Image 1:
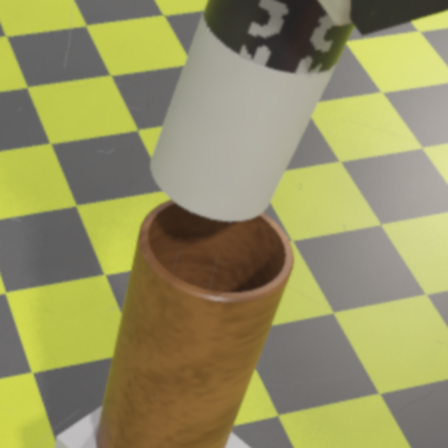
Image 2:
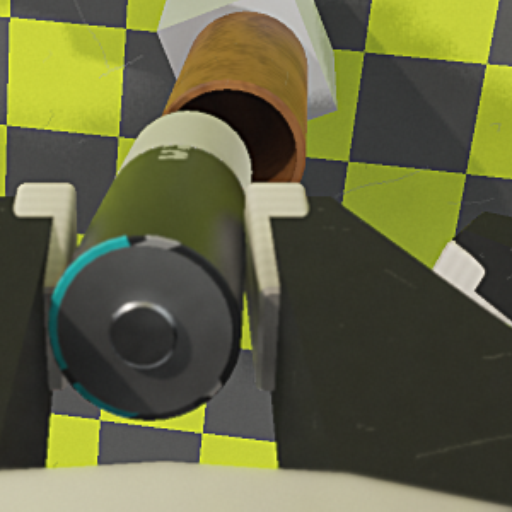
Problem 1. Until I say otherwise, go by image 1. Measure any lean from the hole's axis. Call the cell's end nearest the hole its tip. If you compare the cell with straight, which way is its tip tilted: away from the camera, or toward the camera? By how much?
Toward the camera, 2 degrees

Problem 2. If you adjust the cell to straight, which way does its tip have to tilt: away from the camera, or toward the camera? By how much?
Away from the camera, 2 degrees

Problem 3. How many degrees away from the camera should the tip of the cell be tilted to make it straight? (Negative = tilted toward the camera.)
2°

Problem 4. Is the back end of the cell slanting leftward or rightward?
It slants rightward.

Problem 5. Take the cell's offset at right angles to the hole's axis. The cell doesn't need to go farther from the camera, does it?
No, it doesn't.

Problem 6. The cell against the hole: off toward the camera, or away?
away

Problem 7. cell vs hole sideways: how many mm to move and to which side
3 mm, right
